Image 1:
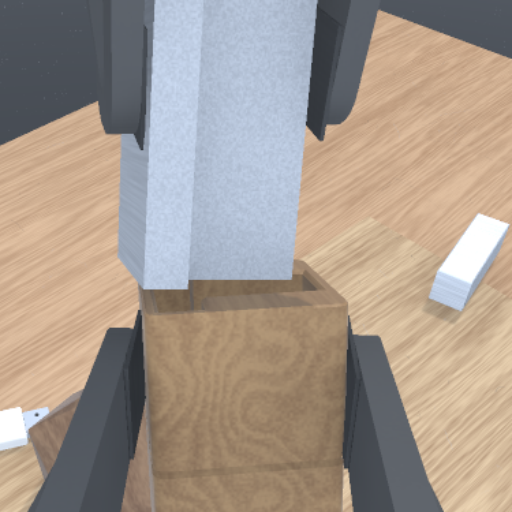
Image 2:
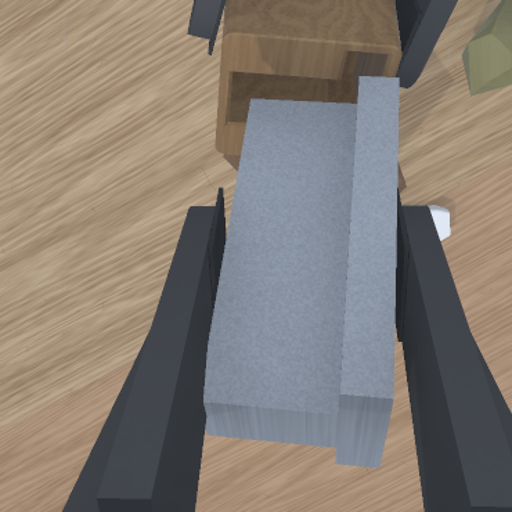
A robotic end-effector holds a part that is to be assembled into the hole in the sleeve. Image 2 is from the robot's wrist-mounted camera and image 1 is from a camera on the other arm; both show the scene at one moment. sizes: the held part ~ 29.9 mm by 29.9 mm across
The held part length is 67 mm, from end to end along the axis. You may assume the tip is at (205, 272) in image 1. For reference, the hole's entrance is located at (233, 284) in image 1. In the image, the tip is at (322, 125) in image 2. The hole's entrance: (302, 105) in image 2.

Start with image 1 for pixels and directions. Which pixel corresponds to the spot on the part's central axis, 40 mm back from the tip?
(219, 53)
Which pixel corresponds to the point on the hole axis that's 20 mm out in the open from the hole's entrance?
(231, 177)
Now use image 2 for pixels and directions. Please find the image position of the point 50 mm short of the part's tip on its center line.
(302, 335)
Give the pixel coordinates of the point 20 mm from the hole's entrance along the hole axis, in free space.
(303, 178)
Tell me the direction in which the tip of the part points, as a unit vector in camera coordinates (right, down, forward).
[0.12, -0.79, 0.60]
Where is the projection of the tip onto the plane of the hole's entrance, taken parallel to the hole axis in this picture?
(322, 119)
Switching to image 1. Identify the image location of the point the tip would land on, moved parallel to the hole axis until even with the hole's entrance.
(205, 280)
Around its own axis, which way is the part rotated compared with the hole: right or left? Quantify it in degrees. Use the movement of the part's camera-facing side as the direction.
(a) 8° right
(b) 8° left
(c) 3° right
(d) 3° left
a
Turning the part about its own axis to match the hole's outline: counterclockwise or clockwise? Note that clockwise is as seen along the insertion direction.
clockwise
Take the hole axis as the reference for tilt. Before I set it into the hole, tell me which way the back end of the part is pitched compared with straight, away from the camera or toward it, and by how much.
Away from the camera by 2°
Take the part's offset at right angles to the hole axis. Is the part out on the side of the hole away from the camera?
Yes
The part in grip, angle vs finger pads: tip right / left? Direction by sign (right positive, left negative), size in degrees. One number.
-5
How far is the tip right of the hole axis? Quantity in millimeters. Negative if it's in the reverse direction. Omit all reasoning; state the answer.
-5.2
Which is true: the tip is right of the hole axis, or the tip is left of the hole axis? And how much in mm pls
left, 5.2 mm
